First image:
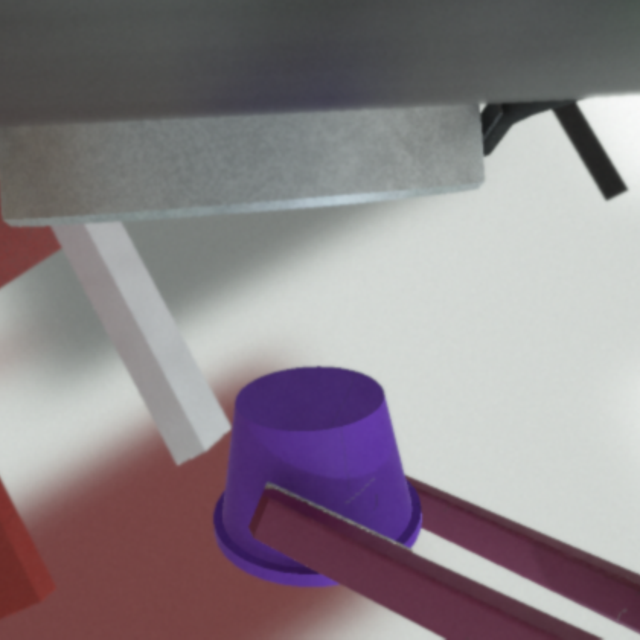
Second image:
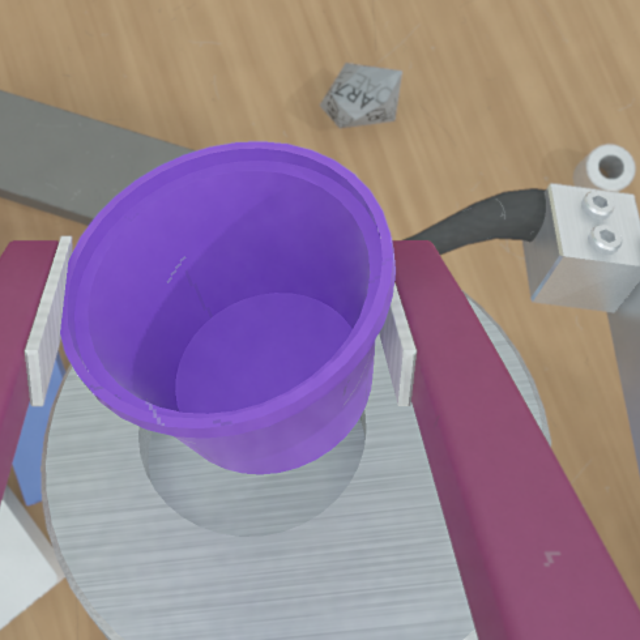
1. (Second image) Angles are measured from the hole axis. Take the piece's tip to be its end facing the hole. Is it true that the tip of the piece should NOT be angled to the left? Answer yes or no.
no

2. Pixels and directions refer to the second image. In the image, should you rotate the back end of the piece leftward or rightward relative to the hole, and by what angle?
Rightward, 8.5°

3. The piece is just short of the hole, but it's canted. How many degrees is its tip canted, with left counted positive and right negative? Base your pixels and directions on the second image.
-8.5°

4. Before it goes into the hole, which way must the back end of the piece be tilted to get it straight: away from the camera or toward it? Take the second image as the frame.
The back end must be tilted 2.9° toward the camera.

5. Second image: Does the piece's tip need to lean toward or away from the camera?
It needs to lean away from the camera.

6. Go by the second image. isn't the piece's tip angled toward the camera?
yes

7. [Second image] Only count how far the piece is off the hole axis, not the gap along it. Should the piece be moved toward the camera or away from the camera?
away from the camera

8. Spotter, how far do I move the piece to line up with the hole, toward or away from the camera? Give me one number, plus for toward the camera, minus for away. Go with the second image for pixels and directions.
-10.0 mm

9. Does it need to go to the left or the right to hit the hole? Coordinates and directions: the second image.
left

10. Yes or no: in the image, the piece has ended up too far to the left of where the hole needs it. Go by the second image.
No
